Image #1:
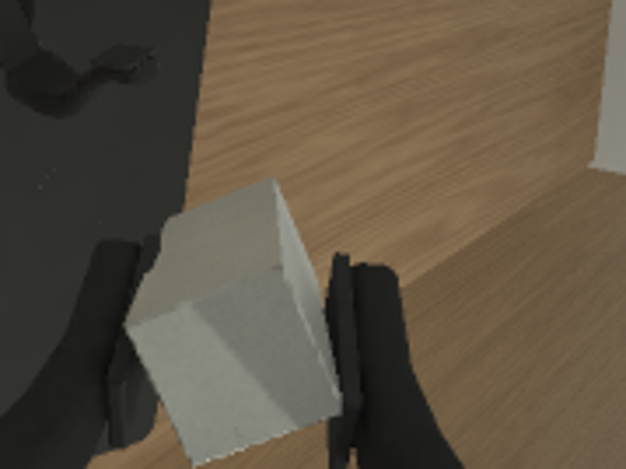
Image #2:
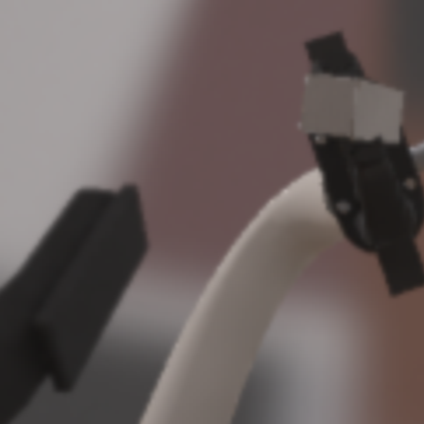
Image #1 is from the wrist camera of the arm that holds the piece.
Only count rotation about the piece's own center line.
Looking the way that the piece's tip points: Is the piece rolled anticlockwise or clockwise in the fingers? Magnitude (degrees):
27.8° anticlockwise

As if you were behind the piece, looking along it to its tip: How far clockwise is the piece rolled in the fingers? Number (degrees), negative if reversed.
-27.8

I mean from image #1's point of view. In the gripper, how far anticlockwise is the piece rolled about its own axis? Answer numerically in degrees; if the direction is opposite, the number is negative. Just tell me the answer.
27.8

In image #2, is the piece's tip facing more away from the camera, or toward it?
toward
